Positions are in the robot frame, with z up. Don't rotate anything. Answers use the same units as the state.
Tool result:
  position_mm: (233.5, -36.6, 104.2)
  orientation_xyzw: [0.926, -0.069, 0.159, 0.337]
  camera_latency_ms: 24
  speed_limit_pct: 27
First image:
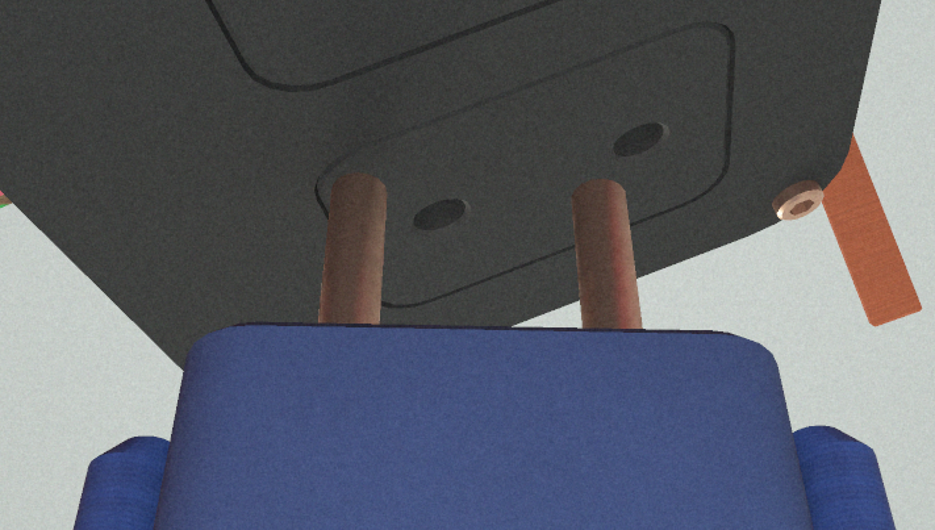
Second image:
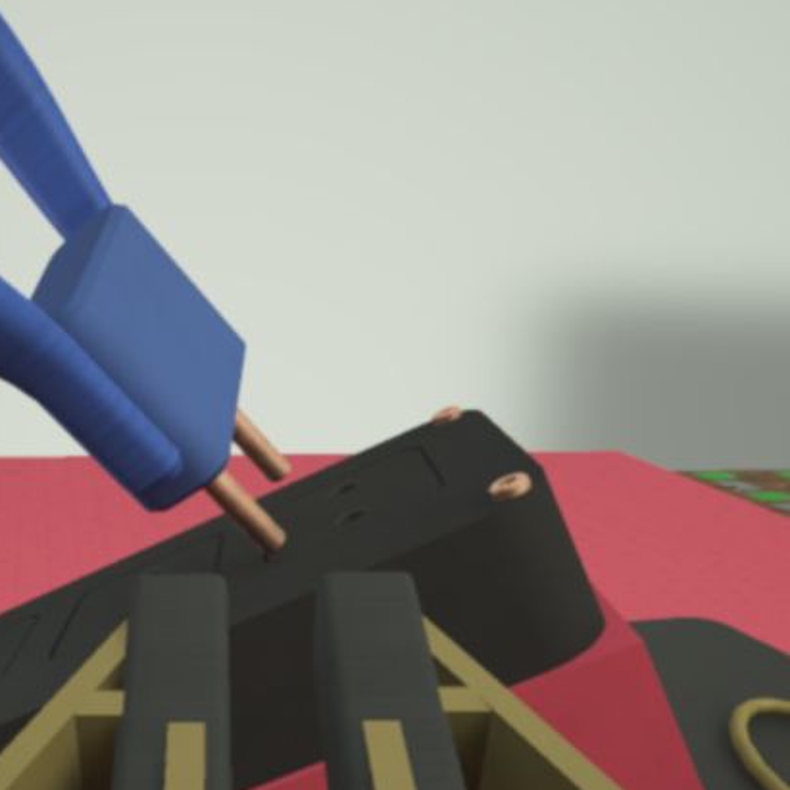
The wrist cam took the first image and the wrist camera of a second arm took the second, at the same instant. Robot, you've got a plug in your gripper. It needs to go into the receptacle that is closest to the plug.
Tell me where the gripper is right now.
(233.5, -36.6, 104.2)

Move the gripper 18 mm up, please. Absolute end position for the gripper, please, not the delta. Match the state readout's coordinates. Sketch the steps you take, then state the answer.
Now at (233.5, -36.6, 104.2)
Move by (0.0, 0.0, 18.0)
x: 233.5 + 0.0 = 233.5
y: -36.6 + 0.0 = -36.6
z: 104.2 + 18.0 = 122.2
=> (233.5, -36.6, 122.2)

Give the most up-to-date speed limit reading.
27%
